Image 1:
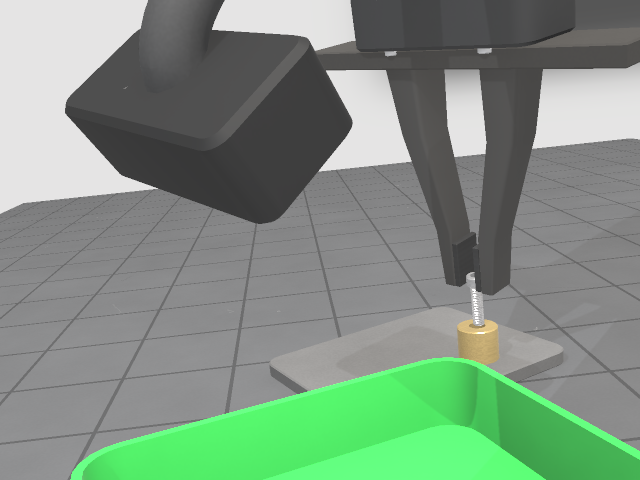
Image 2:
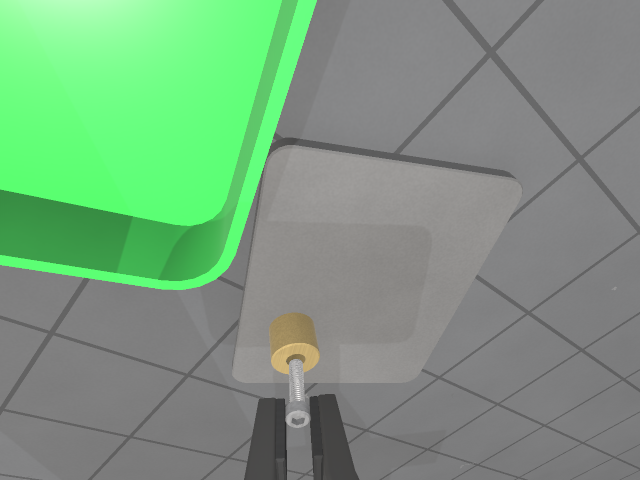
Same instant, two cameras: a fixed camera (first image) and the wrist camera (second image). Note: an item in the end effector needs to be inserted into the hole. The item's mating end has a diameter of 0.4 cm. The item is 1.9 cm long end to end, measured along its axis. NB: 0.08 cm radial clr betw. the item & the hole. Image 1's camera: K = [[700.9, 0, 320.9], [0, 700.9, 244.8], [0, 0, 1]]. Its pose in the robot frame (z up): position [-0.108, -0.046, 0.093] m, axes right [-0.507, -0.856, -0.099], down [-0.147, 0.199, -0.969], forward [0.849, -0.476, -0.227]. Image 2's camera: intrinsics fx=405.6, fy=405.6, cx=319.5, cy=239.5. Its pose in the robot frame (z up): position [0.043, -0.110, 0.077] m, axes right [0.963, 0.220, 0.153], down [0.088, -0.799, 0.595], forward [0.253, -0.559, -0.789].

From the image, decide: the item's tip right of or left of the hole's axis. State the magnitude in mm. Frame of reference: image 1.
0.6 mm right
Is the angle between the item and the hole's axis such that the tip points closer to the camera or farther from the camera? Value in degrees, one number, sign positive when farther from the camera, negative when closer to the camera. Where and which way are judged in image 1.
9
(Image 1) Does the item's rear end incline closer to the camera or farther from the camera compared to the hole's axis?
Closer
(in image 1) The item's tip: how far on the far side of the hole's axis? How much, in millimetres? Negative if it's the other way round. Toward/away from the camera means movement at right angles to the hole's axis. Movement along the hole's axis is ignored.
0.7
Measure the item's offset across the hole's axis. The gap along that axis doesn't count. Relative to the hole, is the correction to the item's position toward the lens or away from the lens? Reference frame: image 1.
Toward the lens
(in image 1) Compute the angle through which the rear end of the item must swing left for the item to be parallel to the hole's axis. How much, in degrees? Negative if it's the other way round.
-1
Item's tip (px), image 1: [478, 323]
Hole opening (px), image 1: [477, 325]
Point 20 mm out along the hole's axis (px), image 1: [474, 270]
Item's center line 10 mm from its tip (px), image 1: [476, 298]
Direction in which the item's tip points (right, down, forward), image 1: [0.15, 0.92, 0.37]
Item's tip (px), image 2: [295, 363]
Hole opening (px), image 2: [295, 360]
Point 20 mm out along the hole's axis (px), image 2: [304, 427]
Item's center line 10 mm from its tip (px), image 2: [296, 391]
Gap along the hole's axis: 0.4 mm
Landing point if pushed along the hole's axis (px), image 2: [295, 362]
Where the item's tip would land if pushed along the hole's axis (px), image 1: [478, 324]
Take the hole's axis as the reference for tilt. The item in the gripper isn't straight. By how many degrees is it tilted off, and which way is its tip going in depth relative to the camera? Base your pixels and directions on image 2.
8°, tip away from the camera
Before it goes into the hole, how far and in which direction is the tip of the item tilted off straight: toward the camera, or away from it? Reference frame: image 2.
8° away from the camera
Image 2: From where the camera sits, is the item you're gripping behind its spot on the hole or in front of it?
Behind
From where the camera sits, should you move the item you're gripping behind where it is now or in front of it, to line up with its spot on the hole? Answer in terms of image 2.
In front
